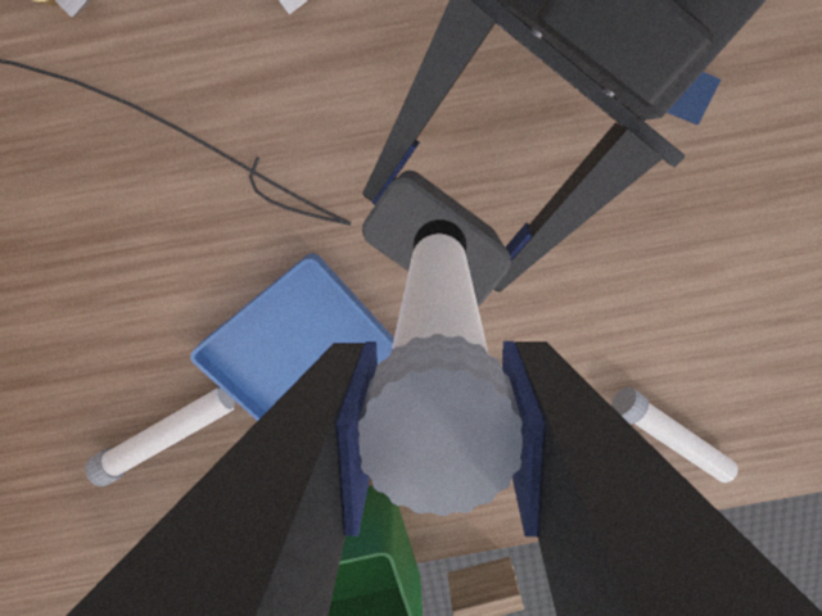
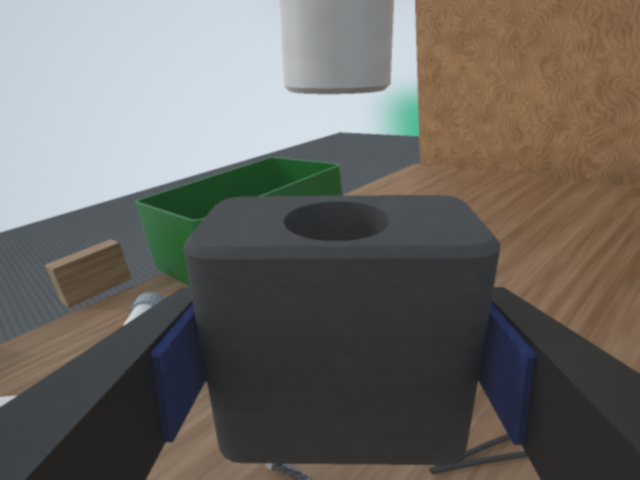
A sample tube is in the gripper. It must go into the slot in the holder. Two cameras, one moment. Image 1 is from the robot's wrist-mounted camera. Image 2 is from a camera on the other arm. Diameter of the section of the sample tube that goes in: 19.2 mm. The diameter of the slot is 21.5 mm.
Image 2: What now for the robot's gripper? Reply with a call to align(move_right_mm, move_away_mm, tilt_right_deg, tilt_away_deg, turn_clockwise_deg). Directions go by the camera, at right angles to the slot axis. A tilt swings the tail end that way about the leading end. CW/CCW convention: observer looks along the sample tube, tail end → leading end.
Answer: align(-0.2, -0.4, 0, 0, 0)
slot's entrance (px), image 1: [439, 246]
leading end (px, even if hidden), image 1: [438, 260]
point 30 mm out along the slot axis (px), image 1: [440, 263]
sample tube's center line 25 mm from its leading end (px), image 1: [439, 278]
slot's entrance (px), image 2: [336, 218]
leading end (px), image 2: [336, 89]
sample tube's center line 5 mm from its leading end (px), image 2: [336, 59]
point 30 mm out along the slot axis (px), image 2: [335, 58]
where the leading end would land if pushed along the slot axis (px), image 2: [337, 218]
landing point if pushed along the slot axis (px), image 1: [438, 246]
